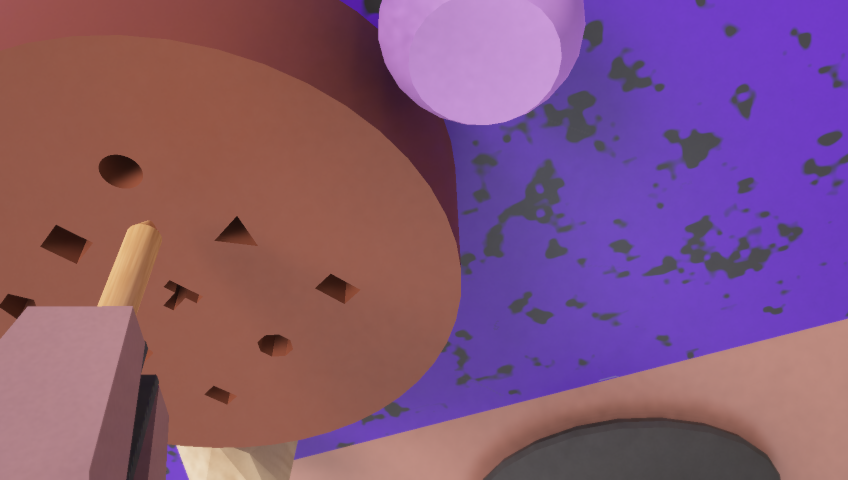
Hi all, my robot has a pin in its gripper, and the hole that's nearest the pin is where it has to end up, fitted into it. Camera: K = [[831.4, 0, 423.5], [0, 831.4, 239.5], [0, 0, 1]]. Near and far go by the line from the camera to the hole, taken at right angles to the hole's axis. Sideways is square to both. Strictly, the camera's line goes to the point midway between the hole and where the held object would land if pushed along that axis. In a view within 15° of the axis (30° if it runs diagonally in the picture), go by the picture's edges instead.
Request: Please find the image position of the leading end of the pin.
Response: [149, 223]

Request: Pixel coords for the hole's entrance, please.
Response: [120, 171]

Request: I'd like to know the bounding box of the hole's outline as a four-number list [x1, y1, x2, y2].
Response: [98, 154, 143, 188]

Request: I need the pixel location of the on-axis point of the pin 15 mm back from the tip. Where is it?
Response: [123, 293]

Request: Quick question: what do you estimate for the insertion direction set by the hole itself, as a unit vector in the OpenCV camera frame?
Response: [-0.01, -0.68, 0.73]

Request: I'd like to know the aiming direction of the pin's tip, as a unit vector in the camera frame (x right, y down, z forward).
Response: [0.01, -0.68, 0.73]

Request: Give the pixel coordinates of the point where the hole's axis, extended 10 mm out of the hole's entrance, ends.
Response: [103, 213]

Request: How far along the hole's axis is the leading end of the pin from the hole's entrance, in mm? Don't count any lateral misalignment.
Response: 7 mm

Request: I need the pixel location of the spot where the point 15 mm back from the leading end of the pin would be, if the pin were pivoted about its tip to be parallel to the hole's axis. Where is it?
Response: [125, 292]

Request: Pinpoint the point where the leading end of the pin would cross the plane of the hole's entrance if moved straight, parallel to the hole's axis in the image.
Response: [159, 195]

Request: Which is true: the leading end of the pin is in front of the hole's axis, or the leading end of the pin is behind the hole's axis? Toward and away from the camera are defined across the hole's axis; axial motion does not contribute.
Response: behind

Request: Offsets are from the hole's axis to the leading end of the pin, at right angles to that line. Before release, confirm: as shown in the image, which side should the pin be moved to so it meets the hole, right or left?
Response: Left

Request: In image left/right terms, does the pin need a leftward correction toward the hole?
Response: Yes

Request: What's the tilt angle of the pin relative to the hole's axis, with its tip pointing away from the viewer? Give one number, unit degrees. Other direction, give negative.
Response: -0.4
